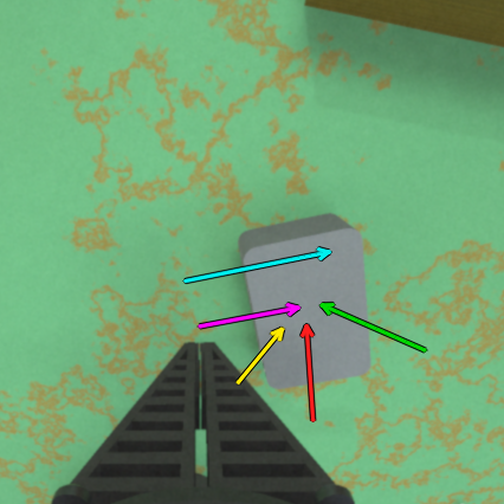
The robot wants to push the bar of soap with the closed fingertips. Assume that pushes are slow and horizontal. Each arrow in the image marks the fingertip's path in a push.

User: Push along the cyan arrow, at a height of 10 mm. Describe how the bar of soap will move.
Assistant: It slides, and turns clockwise by about 50° (seen from above).
